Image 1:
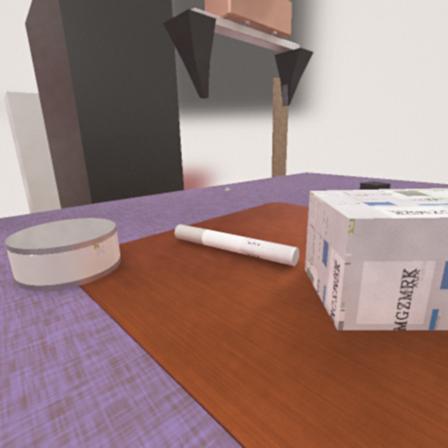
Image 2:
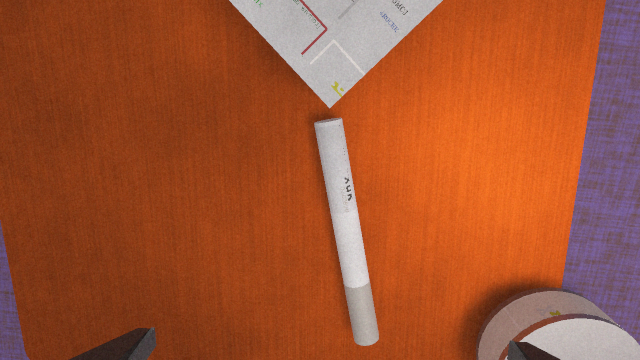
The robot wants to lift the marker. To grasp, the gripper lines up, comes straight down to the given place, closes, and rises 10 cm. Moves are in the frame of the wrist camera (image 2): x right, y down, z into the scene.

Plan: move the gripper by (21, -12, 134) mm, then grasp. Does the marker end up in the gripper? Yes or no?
Yes
